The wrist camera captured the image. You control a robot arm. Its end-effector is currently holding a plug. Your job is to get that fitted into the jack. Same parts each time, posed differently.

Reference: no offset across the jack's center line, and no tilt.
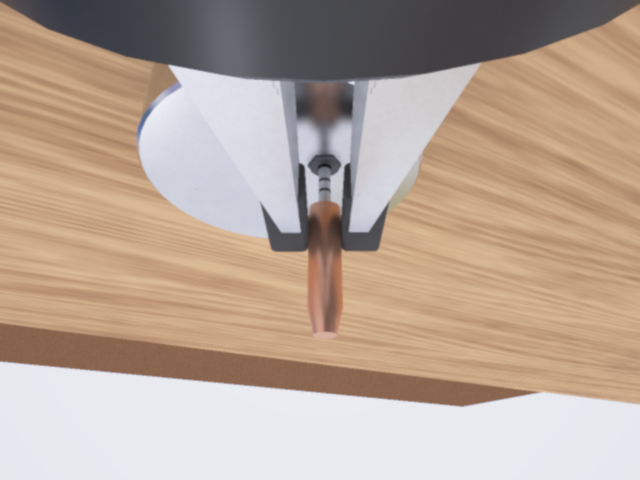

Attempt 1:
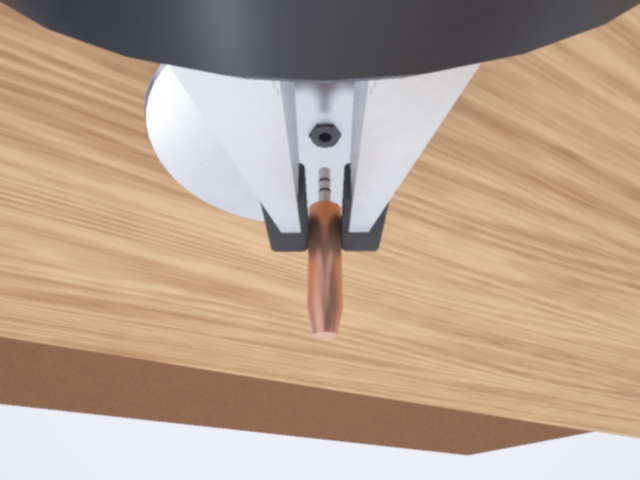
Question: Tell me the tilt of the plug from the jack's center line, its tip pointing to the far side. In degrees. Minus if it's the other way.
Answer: -5

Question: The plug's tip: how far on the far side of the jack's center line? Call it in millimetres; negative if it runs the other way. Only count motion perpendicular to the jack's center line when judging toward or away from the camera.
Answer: +1.7
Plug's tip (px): [324, 169]
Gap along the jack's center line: 11.5 mm

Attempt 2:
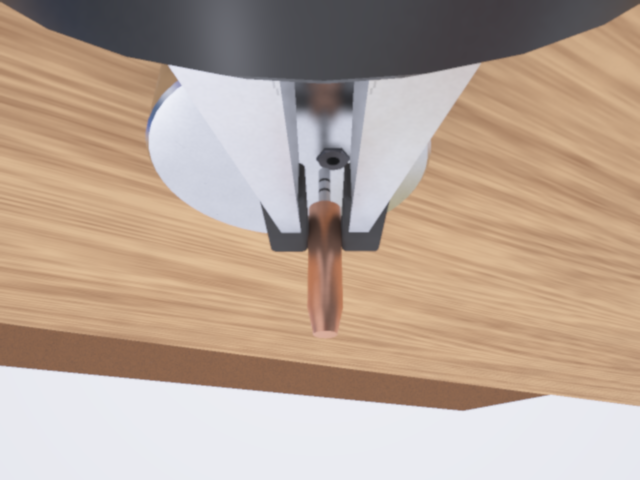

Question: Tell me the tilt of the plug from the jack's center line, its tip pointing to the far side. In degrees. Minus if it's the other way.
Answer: +1

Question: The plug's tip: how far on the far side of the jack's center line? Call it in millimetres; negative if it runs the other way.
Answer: +1.0
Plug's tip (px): [324, 170]
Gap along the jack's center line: 2.5 mm

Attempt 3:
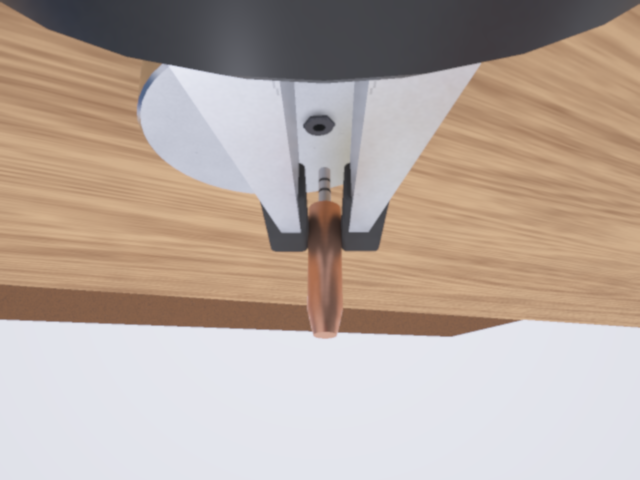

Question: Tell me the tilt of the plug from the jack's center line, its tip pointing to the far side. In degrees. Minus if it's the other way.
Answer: +7

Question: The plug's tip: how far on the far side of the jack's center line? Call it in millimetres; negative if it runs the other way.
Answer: -1.5
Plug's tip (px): [324, 169]
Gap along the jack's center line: 15.7 mm
